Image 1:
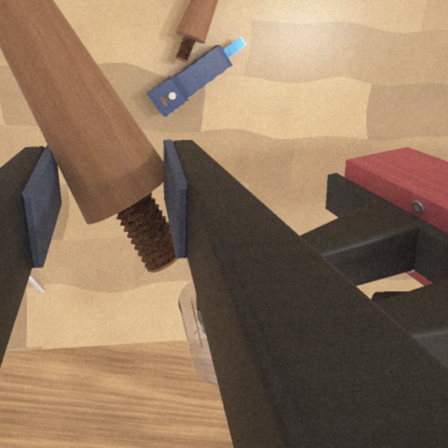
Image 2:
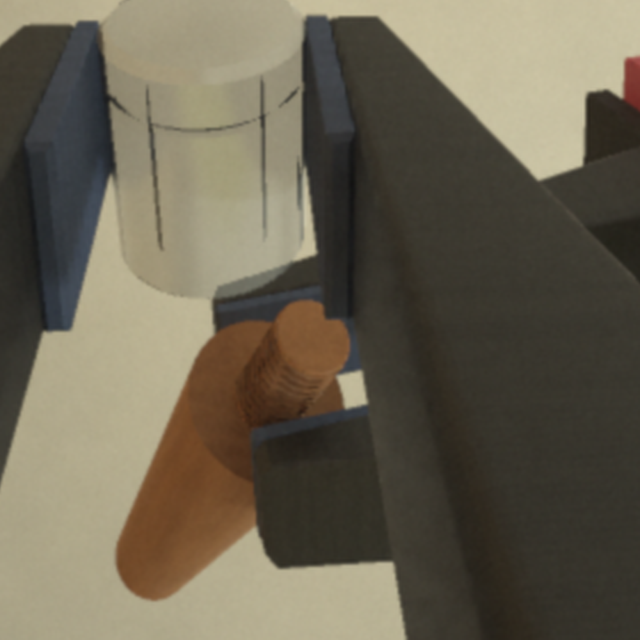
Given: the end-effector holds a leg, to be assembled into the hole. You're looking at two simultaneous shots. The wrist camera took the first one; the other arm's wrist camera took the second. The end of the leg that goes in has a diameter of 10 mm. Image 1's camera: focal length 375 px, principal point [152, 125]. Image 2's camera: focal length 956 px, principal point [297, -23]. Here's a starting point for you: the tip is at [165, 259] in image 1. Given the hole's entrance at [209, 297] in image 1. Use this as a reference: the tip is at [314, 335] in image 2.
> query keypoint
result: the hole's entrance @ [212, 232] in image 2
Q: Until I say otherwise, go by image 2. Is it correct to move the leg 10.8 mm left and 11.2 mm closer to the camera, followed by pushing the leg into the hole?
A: Not yet. Swing the leg's rear end 20 degrees right and 14 degrees closer to the camera, pivoting on its tip. Then make that move, and push it straight in.
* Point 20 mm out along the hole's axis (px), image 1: [197, 240]
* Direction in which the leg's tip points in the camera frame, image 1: [0.50, 0.87, 0.04]
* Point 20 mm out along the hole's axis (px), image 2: [219, 376]
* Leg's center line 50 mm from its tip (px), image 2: [197, 496]
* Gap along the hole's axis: 26.5 mm
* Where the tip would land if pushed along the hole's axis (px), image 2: [316, 159]
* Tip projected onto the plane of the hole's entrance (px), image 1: [186, 344]
